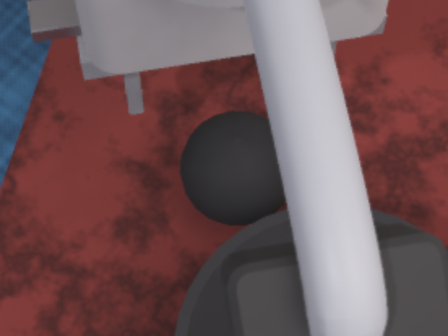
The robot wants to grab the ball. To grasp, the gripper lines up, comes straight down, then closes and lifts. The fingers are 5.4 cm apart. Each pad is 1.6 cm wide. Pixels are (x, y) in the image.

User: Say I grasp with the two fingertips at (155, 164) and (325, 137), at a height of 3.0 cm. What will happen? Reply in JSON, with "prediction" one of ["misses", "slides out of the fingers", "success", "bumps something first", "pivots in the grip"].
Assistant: {"prediction": "slides out of the fingers"}
